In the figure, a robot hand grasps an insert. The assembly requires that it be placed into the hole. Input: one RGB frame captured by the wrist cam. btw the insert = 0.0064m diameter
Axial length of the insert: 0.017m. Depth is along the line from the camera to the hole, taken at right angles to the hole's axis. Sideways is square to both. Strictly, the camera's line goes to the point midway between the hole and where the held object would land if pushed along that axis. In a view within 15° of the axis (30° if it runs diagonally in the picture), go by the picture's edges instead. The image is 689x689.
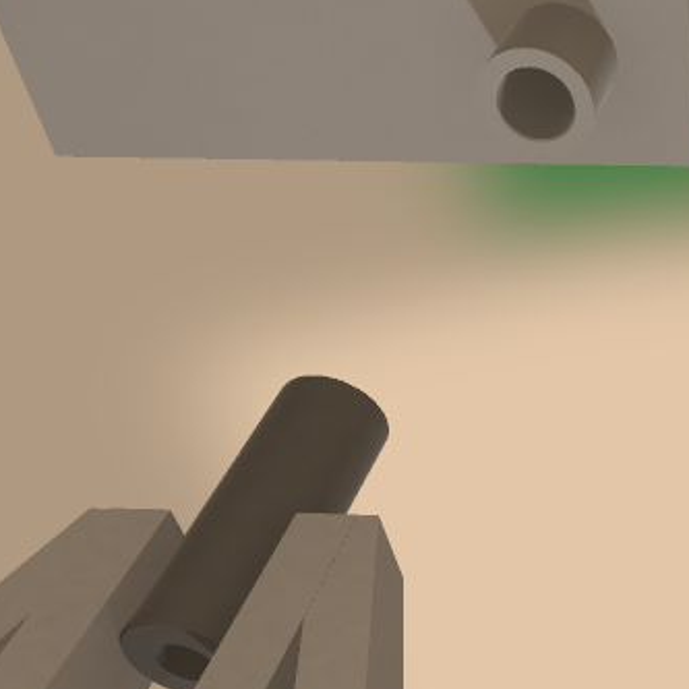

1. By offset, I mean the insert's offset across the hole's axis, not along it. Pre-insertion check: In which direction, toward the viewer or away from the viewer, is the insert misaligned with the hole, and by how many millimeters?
Toward the viewer, 1.2 mm
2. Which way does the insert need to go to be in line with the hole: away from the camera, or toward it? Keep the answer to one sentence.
It needs to go away from the camera.
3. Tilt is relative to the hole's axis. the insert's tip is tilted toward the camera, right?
yes
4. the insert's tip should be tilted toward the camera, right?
no
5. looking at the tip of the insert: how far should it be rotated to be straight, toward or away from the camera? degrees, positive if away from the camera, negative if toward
+6°
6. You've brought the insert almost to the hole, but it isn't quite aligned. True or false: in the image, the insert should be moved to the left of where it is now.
False
